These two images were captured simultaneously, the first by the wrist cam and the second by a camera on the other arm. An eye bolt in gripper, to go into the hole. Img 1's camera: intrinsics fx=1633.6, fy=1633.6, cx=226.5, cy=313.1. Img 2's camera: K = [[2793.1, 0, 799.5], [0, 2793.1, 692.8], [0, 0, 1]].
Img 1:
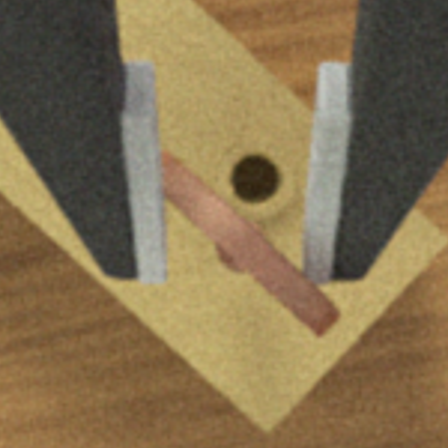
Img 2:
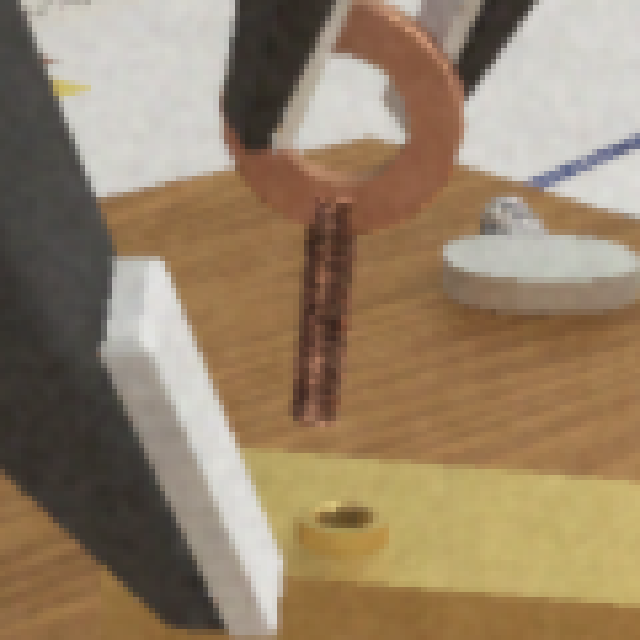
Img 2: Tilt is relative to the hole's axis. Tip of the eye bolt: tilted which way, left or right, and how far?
4° to the left
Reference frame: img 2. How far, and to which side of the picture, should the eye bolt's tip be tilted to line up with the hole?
4° to the right
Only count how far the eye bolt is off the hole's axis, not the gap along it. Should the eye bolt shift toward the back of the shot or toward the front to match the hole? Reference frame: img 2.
Toward the front
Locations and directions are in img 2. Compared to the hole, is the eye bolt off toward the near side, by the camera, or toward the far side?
Toward the far side, 7.0 mm.
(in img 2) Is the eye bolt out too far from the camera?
Yes
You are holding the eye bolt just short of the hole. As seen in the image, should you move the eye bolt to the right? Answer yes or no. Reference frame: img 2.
Yes
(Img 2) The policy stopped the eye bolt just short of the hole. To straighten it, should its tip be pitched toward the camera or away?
Its tip should be pitched toward the camera.
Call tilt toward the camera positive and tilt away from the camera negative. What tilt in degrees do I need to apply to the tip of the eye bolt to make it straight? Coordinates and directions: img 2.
+5°
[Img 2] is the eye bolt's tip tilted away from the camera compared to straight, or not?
yes
